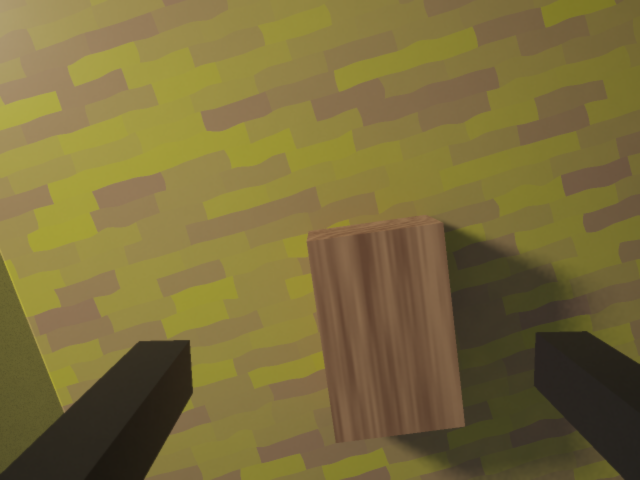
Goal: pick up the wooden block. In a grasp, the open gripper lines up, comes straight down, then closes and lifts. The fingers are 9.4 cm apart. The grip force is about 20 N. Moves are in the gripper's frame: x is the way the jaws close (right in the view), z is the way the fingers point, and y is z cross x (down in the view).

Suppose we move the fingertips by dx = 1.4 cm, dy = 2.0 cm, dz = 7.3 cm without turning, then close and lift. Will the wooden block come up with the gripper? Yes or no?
Yes

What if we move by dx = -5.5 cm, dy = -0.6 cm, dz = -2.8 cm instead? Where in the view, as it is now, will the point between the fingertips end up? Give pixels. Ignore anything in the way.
(124, 387)
